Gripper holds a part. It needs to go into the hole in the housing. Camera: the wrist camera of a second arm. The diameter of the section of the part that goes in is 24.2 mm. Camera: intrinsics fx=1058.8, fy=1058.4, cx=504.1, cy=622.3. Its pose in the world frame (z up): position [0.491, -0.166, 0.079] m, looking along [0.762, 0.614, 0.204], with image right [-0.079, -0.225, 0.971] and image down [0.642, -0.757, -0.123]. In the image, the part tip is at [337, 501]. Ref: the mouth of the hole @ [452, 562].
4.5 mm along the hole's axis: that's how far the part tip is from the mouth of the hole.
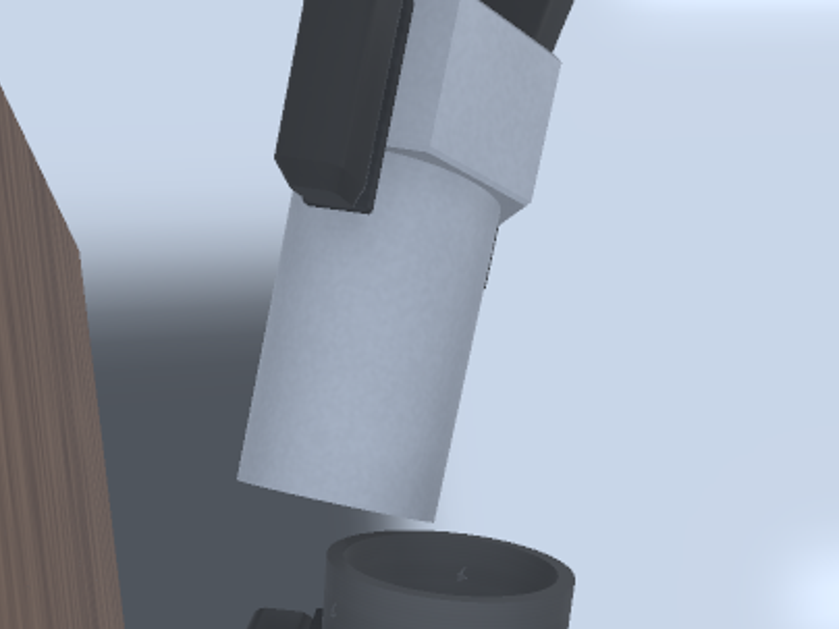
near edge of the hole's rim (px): [455, 595]
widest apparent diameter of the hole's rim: 215 px
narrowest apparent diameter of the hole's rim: 58 px
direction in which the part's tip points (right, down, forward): [-0.22, 0.97, 0.10]
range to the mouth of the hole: 12.6 cm
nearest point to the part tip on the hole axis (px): [455, 526]
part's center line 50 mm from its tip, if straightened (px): [367, 44]

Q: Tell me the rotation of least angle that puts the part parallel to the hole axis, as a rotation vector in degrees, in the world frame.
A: [-3, -8, 11]

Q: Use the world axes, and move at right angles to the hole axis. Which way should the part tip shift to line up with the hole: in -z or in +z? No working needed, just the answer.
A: +z

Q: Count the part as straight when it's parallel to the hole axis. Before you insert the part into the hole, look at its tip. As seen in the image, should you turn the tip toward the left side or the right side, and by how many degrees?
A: The right side, 6.9 degrees

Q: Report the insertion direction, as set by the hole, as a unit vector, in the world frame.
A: [0.86, -0.49, -0.16]

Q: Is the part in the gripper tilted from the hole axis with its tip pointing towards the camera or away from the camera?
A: towards

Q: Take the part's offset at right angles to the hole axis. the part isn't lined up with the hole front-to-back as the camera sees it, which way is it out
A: back, away from the camera

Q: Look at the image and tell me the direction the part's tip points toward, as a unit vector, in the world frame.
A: [0.72, -0.62, -0.31]

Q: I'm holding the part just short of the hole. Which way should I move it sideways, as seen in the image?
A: Right.

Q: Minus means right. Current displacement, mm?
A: 14 mm
